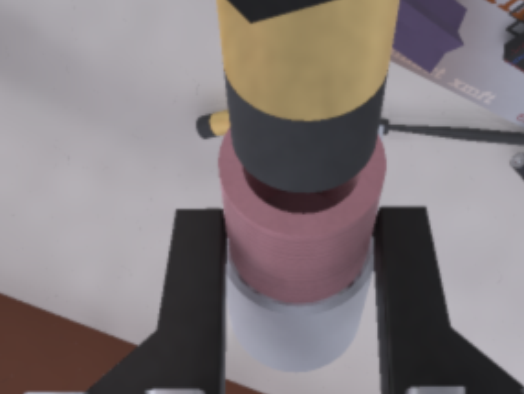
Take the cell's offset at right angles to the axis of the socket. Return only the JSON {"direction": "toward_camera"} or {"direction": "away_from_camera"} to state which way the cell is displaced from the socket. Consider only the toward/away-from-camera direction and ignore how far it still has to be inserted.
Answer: {"direction": "toward_camera"}
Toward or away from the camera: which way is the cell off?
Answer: Toward the camera
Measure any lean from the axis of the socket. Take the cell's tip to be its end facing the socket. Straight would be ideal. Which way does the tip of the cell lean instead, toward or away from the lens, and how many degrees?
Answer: Toward the lens, 3°
